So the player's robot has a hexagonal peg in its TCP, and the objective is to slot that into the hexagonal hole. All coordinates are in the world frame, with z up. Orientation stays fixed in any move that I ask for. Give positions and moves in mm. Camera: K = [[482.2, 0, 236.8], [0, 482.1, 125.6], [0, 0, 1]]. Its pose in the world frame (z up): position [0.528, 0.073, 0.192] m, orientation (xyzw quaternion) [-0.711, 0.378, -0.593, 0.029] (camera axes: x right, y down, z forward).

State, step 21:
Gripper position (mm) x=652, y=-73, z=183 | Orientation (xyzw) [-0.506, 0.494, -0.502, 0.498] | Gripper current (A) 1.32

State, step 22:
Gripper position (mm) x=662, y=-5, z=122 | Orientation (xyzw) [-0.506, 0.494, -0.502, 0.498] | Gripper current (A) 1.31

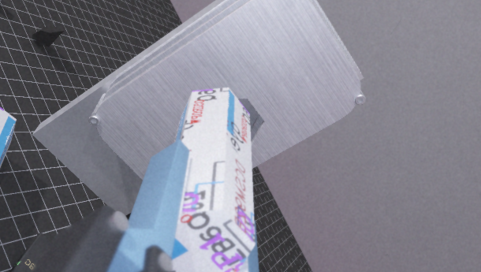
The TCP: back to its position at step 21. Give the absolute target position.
x=652, y=-73, z=183
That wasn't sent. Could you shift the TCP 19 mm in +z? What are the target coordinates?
x=662, y=-5, z=141
